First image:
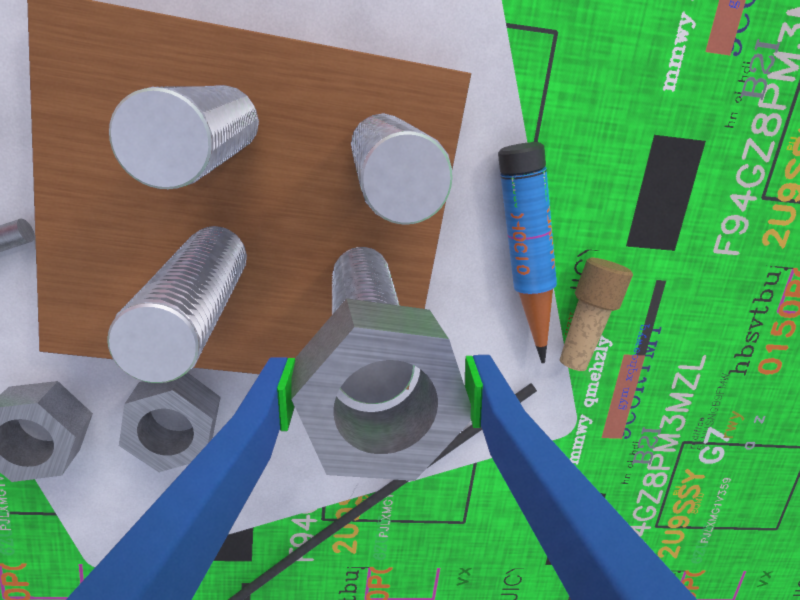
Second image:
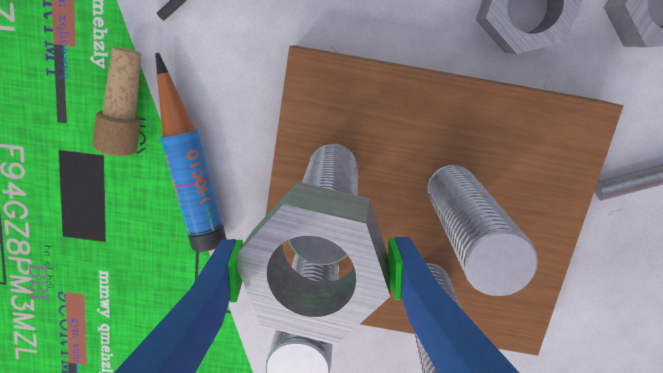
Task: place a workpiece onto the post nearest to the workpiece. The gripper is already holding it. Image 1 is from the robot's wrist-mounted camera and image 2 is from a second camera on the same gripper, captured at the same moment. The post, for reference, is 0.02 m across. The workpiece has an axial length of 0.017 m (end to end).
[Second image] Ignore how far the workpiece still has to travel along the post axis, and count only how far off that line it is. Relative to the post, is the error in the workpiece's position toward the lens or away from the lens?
Away from the lens
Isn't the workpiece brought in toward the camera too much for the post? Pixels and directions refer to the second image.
No
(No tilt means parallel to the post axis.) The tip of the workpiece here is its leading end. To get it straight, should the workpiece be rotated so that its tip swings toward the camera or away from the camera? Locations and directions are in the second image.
Away from the camera
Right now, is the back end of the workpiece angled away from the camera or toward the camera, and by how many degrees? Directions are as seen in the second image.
Away from the camera, 2.1 degrees
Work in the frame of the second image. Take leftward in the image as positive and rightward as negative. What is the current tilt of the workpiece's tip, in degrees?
-3.9°
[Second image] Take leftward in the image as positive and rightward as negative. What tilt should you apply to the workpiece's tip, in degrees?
3.9°
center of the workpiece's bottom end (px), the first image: (374, 370)
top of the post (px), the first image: (374, 369)
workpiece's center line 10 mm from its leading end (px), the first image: (381, 391)
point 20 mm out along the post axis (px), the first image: (380, 415)
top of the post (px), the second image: (322, 233)
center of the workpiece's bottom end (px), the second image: (321, 246)
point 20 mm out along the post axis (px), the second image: (316, 265)
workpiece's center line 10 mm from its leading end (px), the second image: (315, 263)
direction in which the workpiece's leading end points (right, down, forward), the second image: [0.12, -0.31, 0.94]
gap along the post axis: 0.44 cm
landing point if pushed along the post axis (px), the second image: (322, 239)
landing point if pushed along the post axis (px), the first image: (373, 361)
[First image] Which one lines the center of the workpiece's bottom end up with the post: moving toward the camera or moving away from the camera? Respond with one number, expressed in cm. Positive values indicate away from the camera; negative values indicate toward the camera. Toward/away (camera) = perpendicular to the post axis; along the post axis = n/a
+0.19
